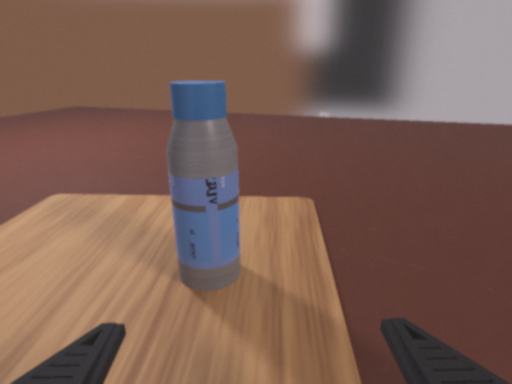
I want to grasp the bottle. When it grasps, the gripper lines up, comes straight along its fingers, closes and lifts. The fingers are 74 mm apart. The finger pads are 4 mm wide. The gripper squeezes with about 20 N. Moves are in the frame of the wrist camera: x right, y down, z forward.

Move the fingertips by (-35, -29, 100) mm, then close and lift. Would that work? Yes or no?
Yes

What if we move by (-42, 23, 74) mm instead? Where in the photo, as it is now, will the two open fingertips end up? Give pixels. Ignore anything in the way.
(98, 315) and (244, 312)
